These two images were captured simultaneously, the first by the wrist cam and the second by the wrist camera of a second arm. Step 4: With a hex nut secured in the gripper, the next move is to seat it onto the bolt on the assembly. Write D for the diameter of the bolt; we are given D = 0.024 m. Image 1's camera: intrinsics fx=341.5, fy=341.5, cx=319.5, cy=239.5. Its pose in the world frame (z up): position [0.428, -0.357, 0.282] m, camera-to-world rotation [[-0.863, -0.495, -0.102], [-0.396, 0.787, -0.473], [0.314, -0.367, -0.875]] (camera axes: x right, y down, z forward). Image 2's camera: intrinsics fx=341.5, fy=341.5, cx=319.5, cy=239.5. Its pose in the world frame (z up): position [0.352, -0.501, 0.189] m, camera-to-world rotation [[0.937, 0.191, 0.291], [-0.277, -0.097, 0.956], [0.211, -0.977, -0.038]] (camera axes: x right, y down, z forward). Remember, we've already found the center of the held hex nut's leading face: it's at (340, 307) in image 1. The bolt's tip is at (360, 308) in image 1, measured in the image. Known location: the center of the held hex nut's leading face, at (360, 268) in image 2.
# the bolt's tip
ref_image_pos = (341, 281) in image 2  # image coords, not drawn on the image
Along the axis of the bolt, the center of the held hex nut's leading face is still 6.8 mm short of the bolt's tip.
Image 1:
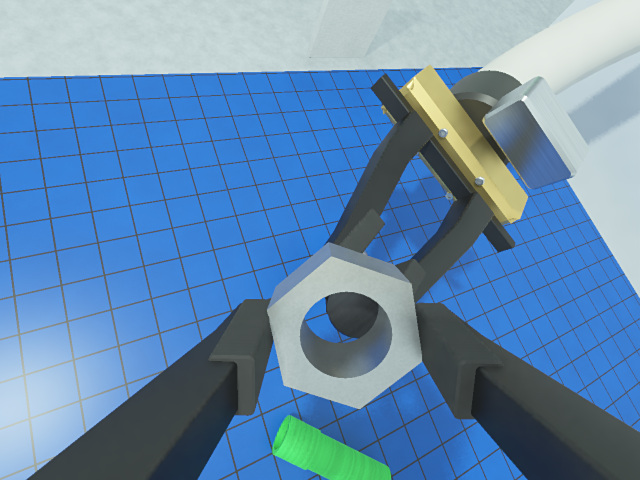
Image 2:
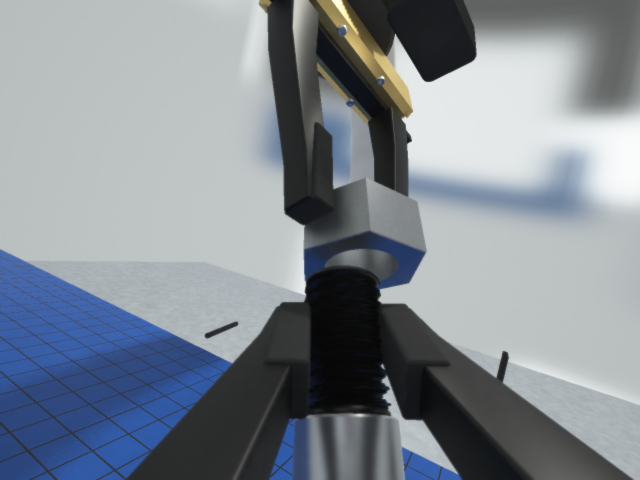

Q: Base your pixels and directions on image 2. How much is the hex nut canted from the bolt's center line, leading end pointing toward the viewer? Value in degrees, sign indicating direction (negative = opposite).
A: 1
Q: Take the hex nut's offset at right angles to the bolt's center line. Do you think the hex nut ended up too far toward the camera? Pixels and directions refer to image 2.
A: No
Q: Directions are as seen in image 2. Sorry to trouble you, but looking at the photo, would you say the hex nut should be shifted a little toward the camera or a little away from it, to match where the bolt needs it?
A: toward
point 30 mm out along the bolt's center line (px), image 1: (375, 350)
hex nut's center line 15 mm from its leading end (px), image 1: (344, 327)
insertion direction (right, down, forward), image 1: [-0.02, -0.17, 0.99]
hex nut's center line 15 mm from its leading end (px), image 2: (358, 231)
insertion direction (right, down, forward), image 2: [-0.01, 0.84, -0.54]
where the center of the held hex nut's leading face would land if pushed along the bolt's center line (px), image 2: (362, 286)
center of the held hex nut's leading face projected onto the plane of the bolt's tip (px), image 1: (339, 300)
